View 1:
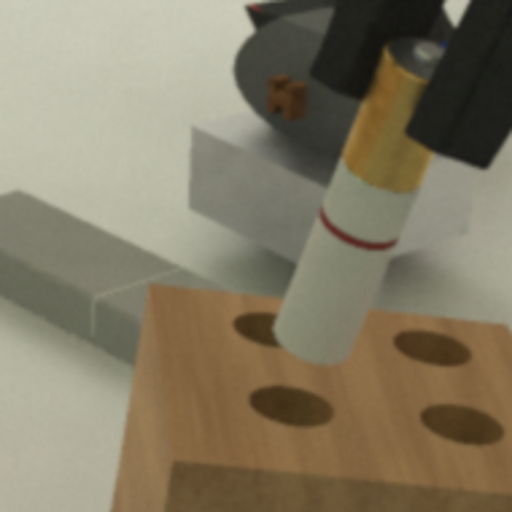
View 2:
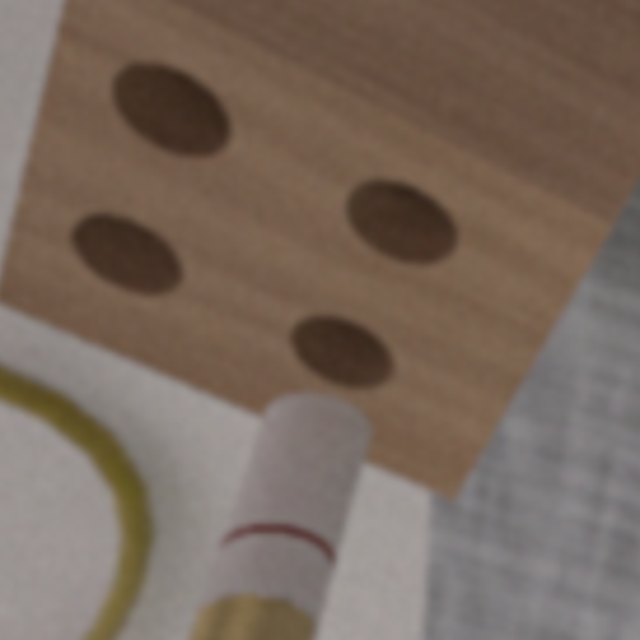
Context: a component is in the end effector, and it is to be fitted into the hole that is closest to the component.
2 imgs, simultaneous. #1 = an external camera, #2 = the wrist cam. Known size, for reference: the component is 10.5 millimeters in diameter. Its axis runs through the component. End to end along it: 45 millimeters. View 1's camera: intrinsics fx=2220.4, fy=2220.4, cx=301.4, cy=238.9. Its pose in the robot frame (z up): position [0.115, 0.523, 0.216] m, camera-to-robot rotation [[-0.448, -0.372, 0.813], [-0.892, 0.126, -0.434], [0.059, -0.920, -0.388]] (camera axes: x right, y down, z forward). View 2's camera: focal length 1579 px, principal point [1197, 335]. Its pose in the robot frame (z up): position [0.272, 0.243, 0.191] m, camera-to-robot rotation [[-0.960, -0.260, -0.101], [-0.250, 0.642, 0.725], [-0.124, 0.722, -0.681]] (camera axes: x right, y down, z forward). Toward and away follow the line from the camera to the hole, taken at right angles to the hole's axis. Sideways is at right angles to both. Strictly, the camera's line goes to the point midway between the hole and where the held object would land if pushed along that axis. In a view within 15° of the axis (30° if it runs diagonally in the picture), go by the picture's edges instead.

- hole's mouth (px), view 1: [291, 406]
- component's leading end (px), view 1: [311, 340]
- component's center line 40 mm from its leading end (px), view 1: [415, 87]
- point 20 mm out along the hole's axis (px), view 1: [318, 268]
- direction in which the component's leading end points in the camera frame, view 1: [-0.31, 0.79, 0.53]
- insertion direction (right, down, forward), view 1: [-0.18, 0.91, 0.37]
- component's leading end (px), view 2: [318, 424]
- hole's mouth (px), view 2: [342, 353]
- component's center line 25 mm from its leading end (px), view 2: [263, 603]
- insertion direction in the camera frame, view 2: [0.06, -0.65, 0.75]
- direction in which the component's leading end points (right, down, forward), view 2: [-0.19, -0.67, 0.72]
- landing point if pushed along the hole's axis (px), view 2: [362, 359]
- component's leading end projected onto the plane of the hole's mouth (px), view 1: [296, 414]
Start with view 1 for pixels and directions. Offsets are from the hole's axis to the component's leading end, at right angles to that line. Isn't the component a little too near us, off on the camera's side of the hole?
Yes
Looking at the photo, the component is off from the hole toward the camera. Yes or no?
Yes
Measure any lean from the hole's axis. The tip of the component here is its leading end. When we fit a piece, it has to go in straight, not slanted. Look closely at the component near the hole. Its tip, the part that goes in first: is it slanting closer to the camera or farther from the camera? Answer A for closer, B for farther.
B
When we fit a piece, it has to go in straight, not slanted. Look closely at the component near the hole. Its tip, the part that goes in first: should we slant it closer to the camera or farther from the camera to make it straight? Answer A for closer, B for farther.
A
